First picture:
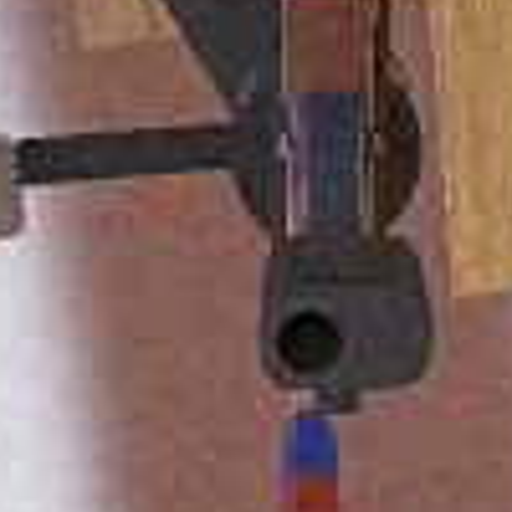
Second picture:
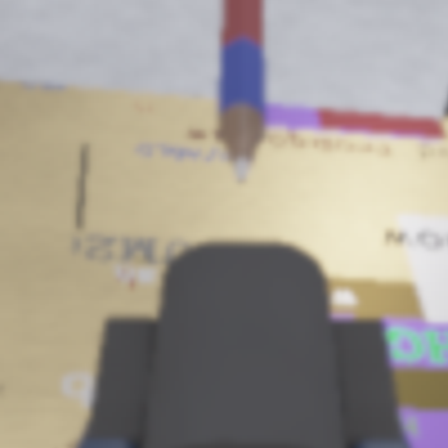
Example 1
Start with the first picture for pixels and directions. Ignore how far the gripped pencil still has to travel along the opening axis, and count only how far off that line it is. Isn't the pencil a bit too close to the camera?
Yes
